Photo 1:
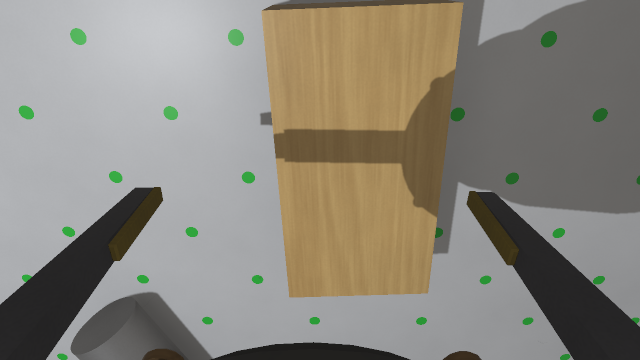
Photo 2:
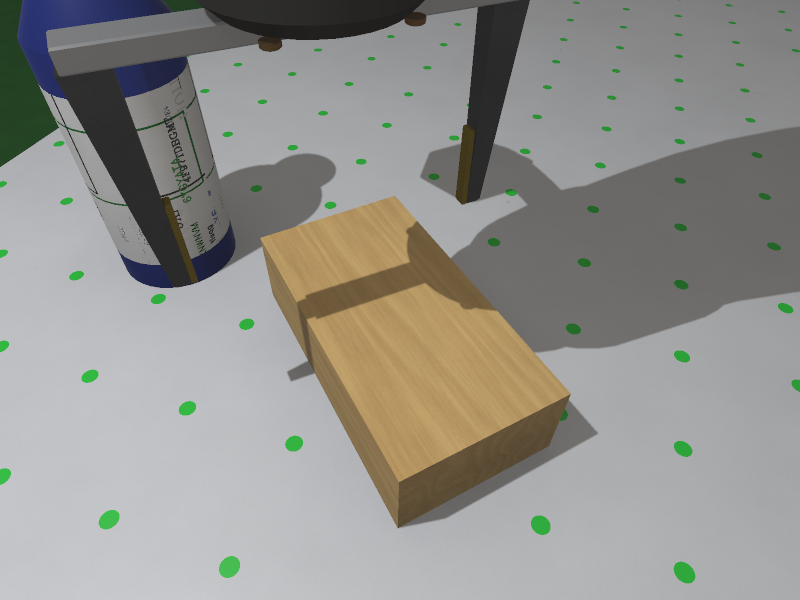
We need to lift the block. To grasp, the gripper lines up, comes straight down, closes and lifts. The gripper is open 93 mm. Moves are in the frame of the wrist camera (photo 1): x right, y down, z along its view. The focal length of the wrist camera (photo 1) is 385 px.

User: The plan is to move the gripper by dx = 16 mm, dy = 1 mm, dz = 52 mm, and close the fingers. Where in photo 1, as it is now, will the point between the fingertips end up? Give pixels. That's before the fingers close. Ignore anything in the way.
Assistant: (352, 193)

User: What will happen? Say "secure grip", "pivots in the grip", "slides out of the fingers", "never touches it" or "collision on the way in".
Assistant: secure grip

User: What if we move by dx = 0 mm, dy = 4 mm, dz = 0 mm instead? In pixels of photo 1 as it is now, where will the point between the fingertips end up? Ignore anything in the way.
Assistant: (315, 207)
